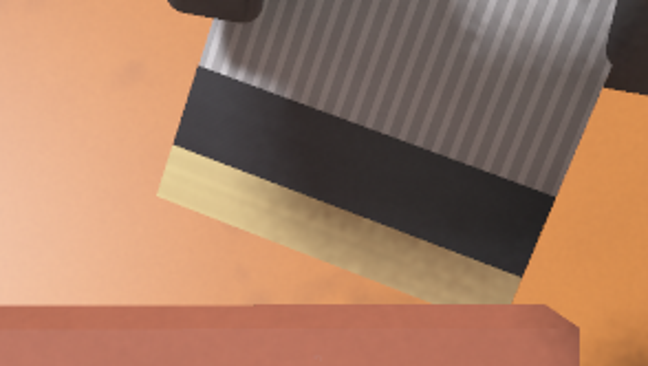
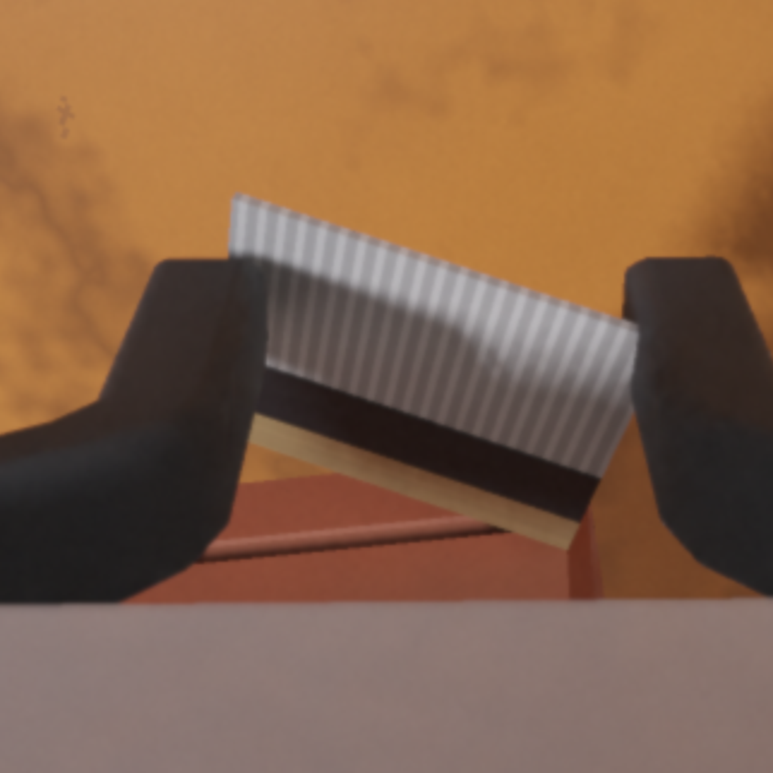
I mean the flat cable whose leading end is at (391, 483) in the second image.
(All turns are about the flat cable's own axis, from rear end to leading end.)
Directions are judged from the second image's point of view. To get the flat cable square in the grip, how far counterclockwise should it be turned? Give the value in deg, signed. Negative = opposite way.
16
